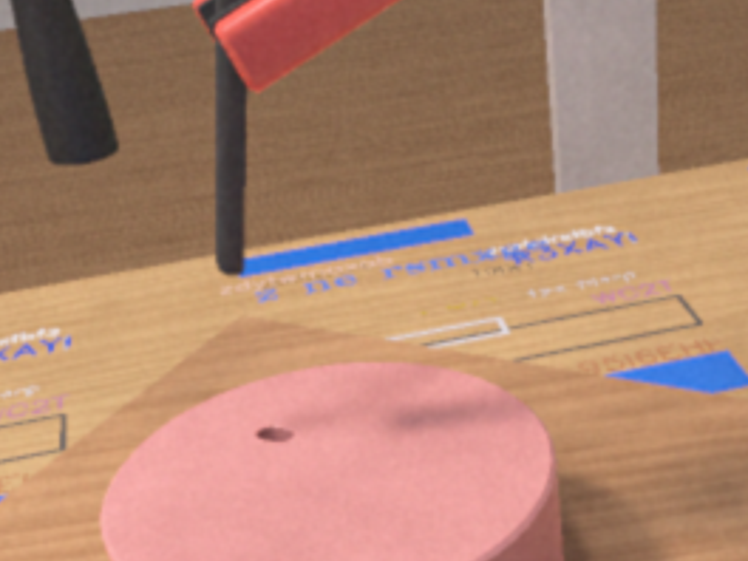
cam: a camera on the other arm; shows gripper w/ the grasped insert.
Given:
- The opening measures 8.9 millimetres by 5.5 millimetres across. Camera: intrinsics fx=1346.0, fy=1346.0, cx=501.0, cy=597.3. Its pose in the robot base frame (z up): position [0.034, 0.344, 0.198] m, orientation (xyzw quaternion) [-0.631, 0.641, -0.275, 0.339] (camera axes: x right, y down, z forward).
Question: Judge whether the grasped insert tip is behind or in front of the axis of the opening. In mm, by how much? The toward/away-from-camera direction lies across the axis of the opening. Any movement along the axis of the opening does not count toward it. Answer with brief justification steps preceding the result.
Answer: Leading end at (229,266), opening at (275,433)
Gap along the axis ≈ 40.1 mm
Pushed straight in, it lands at (268,437)
Its miss has a component of 2.2 px toward the viewer
Scale that way ≈ 2.3 px/mm
Offset = 2.2 / 2.3 = 1.0 mm
So: In front, 1.0 mm
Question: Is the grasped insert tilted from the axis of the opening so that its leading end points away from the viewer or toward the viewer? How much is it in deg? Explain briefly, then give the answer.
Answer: If it were straight, the grasped insert would be seen about 67° from end-on
It's seen about 63° from end-on
Its back end leans 67 - 63 = 4° toward the viewer, so its leading end points away from the viewer
So: Away, 4 degrees
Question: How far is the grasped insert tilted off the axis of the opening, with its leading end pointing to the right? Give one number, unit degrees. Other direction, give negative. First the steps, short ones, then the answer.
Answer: Leading end at (229,266)
50 mm back along its center line: (231,8)
If it were straight, that would be at (170,4)
The difference has a component of 59.2 px to the right
At about 5.68 px/mm, that's 59.2 / 5.68 = 10.4 mm
Its back end leans asin(10.4 / 50) = 12° that way, so its leading end points to the left
So: -12
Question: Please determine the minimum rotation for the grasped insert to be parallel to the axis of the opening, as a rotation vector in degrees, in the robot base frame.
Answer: [-13, 1, 0]
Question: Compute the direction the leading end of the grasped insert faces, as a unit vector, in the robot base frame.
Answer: [0.03, 0.22, -0.97]
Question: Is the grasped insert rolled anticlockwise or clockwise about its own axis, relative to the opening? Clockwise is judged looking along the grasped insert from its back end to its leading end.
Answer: Clockwise
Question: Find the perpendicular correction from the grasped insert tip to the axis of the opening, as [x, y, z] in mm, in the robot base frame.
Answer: [1.4, -1.3, 0.0]
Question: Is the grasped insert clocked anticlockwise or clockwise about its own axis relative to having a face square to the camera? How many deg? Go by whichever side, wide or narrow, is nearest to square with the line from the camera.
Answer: Hard to tell from this view: probably between 5 degrees anticlockwise and 36 degrees anticlockwise. A closer look or another angle would help.
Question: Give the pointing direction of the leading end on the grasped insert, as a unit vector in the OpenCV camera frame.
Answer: [-0.14, 0.76, 0.64]
